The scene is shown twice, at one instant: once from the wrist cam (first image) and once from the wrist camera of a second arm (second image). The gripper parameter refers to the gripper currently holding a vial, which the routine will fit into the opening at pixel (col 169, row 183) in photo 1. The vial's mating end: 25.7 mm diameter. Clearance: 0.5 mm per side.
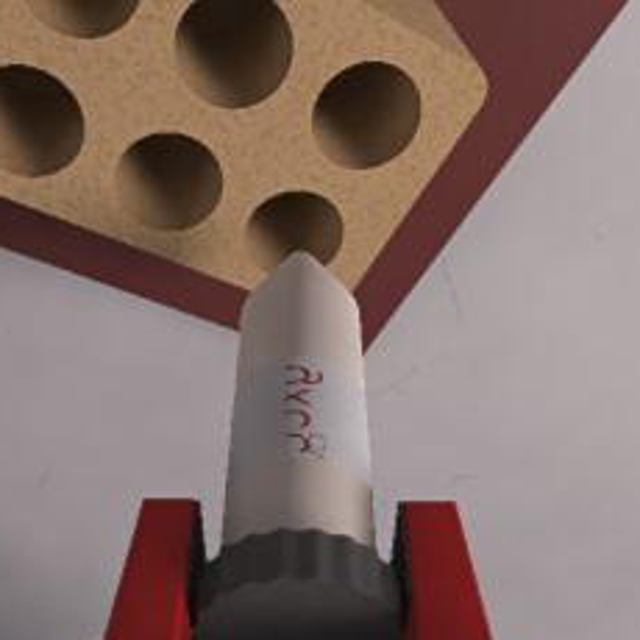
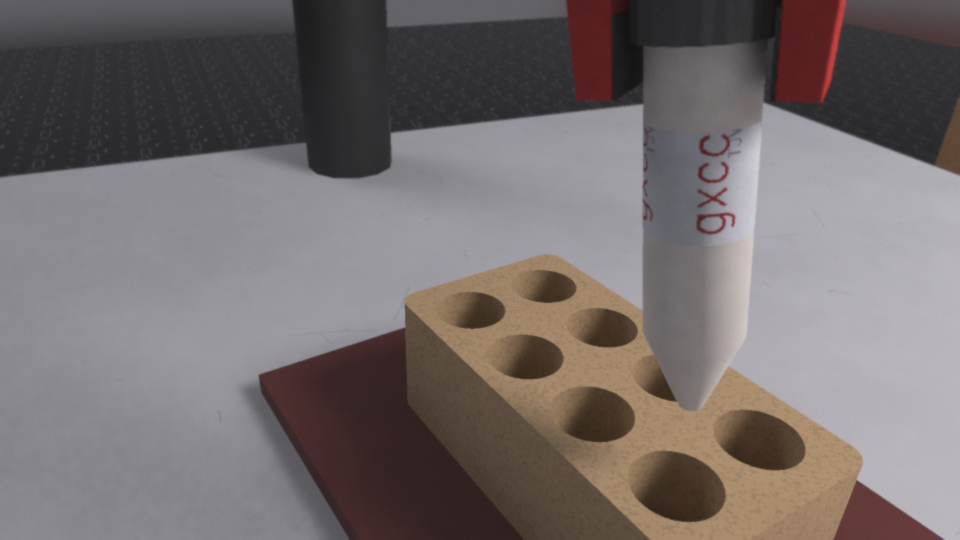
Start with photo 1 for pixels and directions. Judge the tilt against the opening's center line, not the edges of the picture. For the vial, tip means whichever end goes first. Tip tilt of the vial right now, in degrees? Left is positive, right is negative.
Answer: -8°

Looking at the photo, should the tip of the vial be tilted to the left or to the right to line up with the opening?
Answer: To the left.

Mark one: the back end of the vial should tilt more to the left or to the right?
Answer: right

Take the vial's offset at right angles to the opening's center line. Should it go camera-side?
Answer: Yes.

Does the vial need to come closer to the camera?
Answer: Yes.

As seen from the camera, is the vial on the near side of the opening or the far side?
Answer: far

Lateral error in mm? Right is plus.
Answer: 28.3 mm

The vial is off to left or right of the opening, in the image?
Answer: Right

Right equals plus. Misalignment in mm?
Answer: 28.3 mm

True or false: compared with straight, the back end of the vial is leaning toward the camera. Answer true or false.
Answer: true

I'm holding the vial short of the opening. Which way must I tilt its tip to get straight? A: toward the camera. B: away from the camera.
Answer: A

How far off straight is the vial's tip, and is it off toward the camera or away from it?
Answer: 2°, away from the camera
